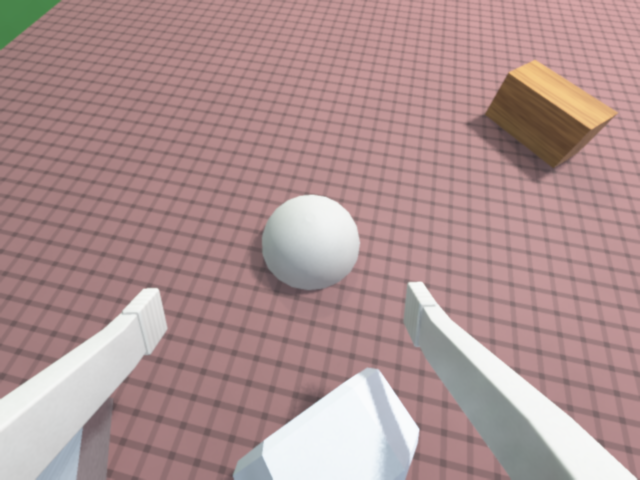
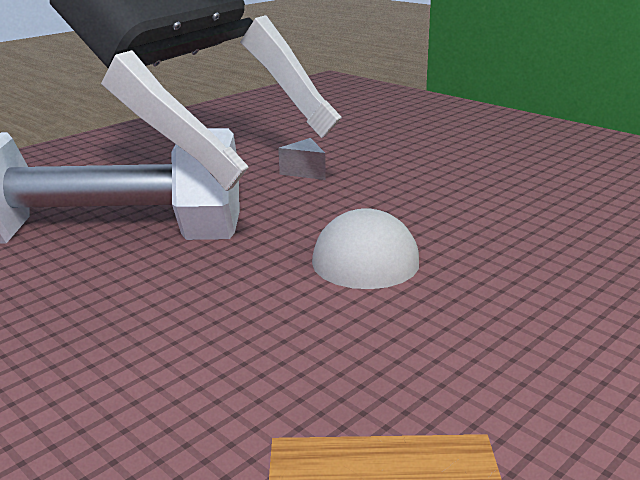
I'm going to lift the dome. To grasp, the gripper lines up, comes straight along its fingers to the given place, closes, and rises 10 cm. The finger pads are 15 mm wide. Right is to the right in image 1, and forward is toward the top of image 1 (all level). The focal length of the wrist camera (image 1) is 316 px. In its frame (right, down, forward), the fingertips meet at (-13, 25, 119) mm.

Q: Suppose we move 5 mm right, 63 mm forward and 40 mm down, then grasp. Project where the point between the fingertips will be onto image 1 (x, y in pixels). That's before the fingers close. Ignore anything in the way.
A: (305, 221)

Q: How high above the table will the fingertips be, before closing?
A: 12 mm

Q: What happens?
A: It's held firmly, and lifts cleanly.

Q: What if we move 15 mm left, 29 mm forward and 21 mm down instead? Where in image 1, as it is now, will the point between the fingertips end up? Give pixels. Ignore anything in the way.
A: (261, 259)

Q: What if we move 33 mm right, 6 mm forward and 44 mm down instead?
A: (356, 320)

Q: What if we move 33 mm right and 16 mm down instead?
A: (365, 317)
